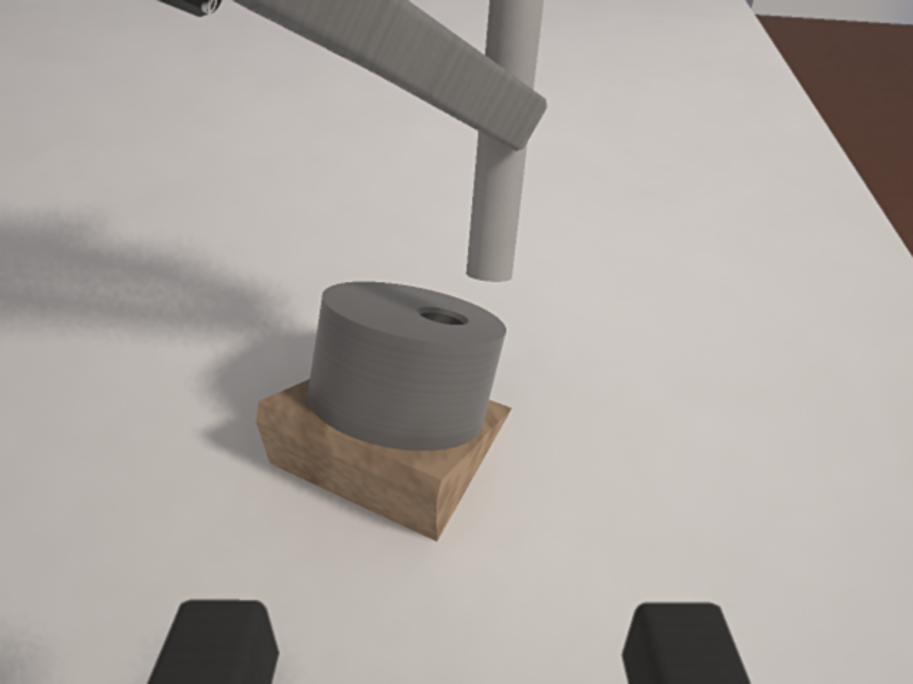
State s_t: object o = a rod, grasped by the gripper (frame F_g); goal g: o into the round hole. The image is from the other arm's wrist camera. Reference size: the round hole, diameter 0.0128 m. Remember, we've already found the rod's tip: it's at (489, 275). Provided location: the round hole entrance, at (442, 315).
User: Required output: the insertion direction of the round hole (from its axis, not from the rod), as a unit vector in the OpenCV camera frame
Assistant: [-0.21, 0.93, 0.31]

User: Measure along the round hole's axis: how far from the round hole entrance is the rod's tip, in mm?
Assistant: 15.9 mm

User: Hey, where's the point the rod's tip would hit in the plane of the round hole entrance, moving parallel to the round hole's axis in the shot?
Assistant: (475, 331)

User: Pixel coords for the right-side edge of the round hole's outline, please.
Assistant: (464, 320)

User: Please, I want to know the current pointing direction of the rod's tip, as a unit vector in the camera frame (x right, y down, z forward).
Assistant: [-0.08, 0.93, 0.36]

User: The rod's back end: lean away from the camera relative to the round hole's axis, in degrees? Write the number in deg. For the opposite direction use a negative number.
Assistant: -3.2

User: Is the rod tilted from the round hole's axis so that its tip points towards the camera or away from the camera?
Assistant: Away

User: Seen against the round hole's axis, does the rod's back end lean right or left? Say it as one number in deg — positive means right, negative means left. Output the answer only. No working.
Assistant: -7.5

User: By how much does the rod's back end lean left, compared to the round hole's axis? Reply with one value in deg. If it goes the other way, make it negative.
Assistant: 7.5

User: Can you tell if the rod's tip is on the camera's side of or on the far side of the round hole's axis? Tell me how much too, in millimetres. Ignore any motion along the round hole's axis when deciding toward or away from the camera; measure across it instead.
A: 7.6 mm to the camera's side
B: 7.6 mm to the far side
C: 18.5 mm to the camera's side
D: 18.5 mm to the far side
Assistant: A

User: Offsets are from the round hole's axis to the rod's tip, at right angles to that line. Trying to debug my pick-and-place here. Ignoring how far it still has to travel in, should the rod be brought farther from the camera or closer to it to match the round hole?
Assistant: Farther

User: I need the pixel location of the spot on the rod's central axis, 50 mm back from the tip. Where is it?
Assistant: (509, 70)

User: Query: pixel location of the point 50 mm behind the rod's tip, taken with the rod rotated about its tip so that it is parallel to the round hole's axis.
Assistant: (536, 75)
